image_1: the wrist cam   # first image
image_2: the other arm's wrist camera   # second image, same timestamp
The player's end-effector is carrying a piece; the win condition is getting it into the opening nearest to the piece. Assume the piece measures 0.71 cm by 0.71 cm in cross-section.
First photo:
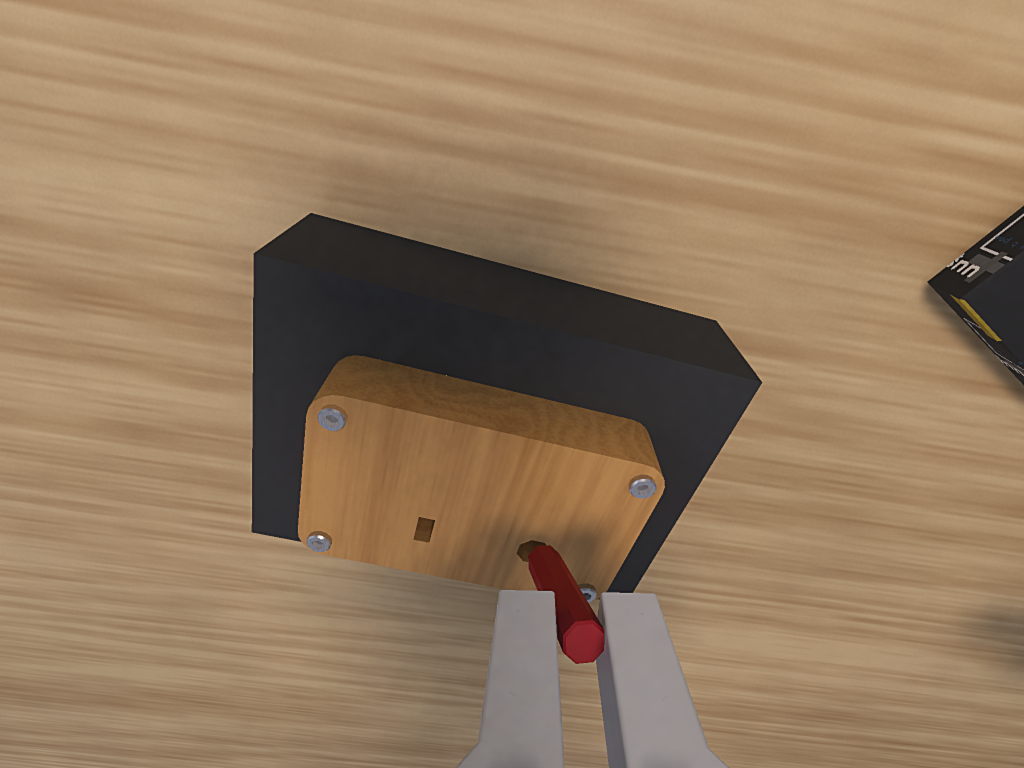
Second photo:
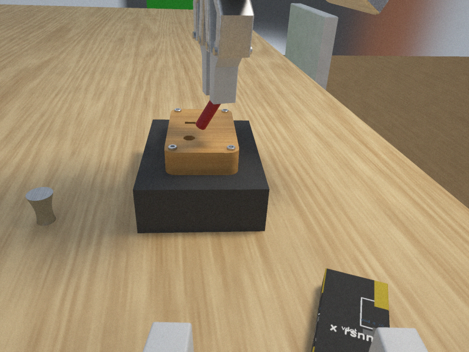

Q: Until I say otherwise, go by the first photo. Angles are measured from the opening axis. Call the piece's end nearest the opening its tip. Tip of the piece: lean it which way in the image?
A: Right
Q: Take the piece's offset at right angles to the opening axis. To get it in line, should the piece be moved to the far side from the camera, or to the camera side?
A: To the far side from the camera, 7.1 mm.
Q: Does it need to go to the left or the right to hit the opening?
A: left
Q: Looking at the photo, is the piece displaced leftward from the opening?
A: No
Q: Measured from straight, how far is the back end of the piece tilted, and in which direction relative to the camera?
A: 28°, toward the camera
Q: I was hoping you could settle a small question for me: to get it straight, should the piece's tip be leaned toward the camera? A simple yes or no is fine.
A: Yes
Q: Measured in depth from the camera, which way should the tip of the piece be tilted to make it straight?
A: Toward the camera
